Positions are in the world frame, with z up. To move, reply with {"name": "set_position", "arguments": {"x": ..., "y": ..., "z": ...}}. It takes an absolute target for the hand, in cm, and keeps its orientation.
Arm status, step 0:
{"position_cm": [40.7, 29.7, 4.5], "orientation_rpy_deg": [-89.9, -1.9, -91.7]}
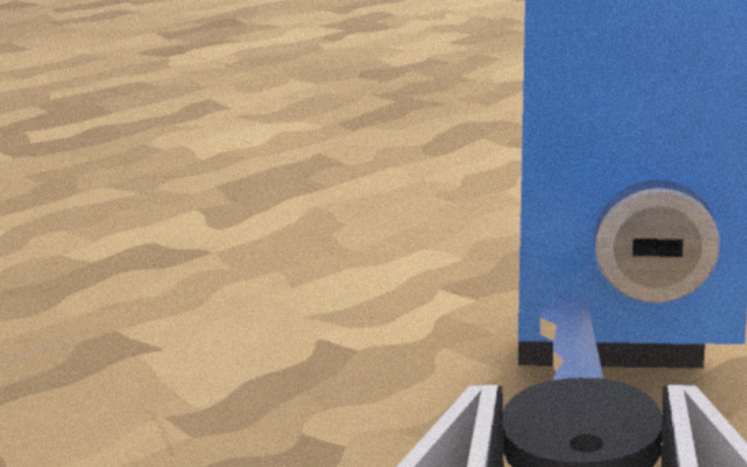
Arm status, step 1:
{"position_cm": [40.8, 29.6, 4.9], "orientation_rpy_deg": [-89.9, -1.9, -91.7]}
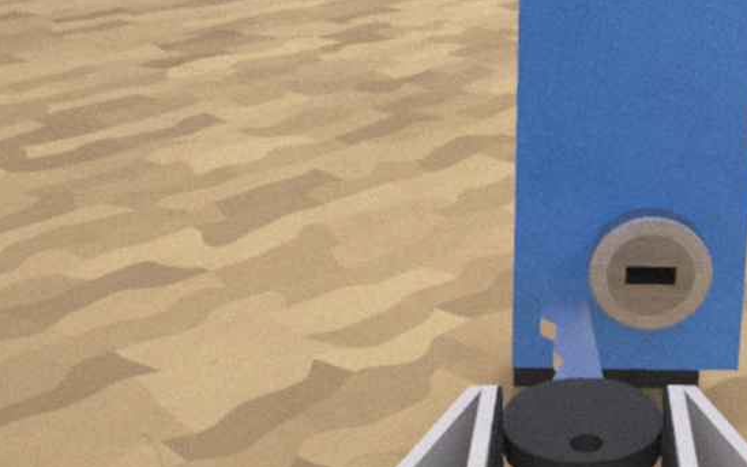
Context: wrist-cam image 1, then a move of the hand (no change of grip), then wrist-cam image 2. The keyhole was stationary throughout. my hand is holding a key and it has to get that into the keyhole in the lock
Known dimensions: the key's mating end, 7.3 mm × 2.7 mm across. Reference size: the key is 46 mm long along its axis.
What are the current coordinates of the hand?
[40.8, 29.6, 4.9]
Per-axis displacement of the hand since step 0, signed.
[0.1, -0.1, 0.4]
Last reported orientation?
[-89.9, -1.9, -91.7]
